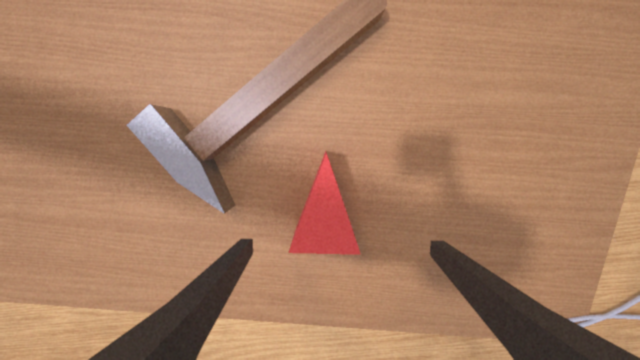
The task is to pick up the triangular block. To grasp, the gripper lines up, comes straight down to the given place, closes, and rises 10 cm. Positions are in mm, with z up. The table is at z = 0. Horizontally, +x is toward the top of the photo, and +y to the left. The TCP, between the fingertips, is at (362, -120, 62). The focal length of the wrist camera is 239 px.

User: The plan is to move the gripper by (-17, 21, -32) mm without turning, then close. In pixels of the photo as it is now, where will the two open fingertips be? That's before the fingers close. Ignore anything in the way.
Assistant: (237, 247) and (376, 248)

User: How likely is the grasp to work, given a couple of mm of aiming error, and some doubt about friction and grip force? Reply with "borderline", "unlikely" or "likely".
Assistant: borderline

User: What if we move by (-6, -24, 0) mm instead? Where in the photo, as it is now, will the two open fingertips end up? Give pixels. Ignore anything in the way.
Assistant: (296, 255) and (473, 256)

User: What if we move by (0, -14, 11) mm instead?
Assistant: (274, 254) and (467, 256)
